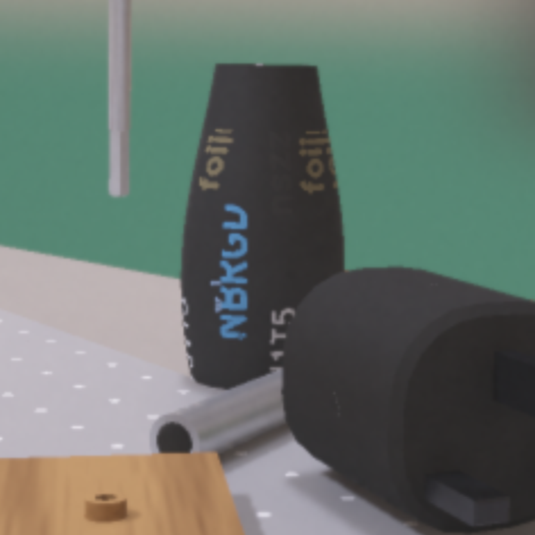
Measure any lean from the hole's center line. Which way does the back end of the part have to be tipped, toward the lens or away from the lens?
Away from the lens
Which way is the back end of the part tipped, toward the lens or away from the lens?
Toward the lens
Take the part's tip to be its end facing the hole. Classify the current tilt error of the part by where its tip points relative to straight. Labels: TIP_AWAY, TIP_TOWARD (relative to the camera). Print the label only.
TIP_AWAY
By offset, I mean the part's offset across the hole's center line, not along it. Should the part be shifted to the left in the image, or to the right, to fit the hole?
It should be shifted to the left.
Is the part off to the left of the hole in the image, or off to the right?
It's off to the right.
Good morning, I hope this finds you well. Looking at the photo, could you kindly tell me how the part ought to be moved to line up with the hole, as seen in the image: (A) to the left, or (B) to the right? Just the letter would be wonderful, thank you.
A
